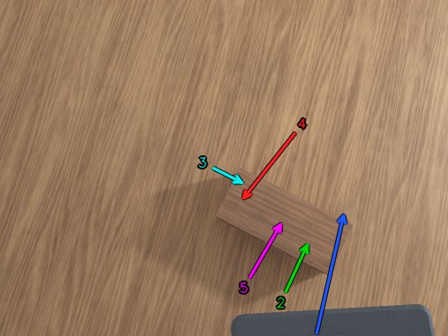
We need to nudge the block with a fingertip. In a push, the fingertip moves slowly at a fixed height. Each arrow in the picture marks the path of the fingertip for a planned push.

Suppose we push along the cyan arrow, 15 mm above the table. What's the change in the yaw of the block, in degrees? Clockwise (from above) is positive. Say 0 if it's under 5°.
0
